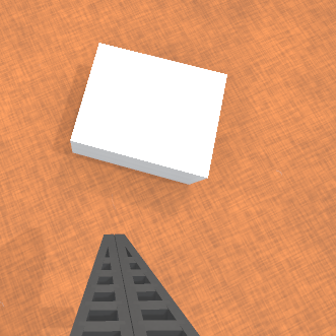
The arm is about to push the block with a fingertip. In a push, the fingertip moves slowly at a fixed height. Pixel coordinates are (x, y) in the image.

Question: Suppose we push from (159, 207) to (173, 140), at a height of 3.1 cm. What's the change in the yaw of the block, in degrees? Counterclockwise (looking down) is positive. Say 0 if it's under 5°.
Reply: 18
